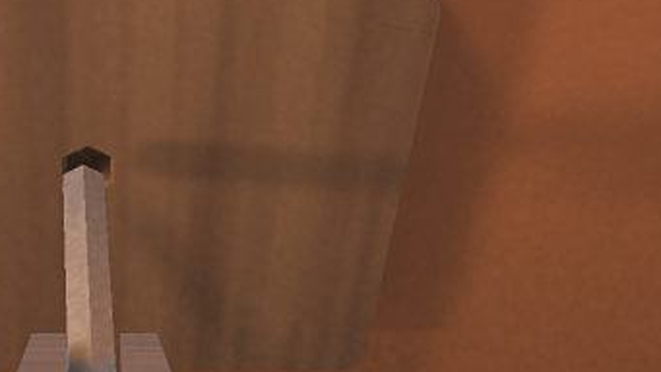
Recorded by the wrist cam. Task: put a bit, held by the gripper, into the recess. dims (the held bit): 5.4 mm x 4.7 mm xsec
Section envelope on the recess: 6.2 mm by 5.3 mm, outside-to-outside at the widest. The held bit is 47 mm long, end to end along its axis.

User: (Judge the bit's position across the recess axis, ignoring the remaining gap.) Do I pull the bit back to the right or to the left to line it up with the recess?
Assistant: right

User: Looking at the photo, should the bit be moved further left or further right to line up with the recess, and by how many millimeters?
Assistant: Further right, 0.6 mm

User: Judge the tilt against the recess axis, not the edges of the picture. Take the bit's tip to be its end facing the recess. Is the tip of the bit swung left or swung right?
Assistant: It's swung left.

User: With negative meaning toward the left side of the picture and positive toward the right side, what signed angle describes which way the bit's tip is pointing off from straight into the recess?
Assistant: -1.9°

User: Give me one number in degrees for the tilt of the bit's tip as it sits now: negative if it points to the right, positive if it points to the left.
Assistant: +1.9°

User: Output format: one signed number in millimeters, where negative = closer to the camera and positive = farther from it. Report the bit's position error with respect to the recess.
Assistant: -2.5

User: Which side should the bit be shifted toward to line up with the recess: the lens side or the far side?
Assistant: the far side
